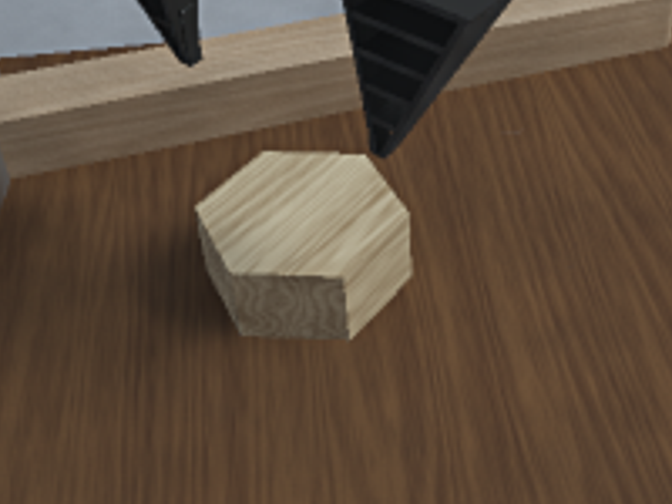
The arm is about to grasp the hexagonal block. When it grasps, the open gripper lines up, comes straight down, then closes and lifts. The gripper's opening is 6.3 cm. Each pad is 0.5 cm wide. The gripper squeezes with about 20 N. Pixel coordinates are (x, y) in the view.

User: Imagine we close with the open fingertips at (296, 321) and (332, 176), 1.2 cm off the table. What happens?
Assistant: It's held firmly, and lifts cleanly.
